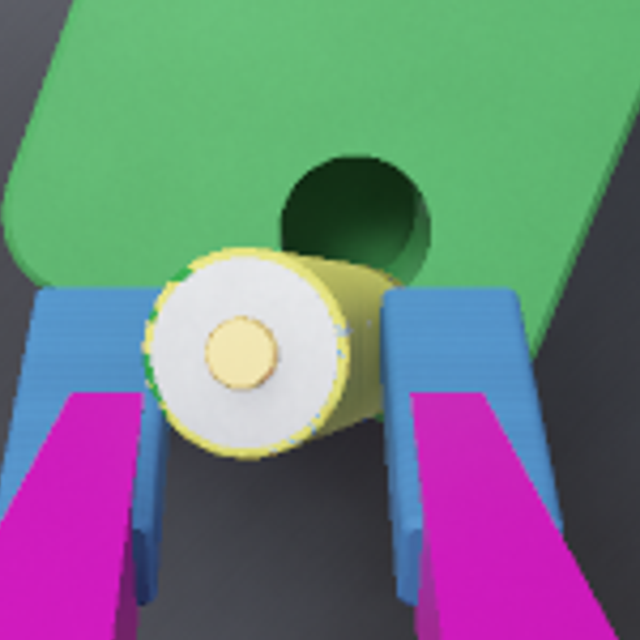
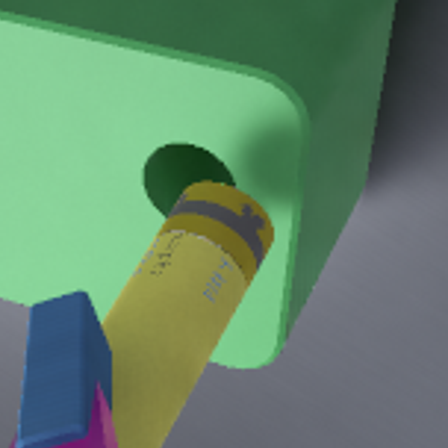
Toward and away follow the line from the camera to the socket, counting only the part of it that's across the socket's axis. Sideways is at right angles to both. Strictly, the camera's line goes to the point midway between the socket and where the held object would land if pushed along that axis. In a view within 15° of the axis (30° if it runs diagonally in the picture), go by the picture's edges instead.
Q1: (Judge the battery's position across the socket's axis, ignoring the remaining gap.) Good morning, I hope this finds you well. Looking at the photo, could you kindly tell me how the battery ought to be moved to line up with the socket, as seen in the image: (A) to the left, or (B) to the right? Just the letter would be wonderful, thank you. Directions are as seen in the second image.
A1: A
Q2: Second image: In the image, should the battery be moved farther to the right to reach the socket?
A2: No
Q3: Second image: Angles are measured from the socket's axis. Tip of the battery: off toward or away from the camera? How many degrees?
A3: Toward, 13°
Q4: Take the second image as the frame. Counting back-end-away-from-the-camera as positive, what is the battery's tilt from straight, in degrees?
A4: 13 degrees
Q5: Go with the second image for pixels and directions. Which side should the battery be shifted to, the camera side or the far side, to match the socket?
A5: The far side, 6.4 mm.
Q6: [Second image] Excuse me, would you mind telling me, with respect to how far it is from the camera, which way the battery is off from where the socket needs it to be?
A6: Too near the camera
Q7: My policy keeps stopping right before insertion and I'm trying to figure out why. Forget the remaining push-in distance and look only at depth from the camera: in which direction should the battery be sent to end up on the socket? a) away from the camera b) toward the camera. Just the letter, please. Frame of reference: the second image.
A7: a
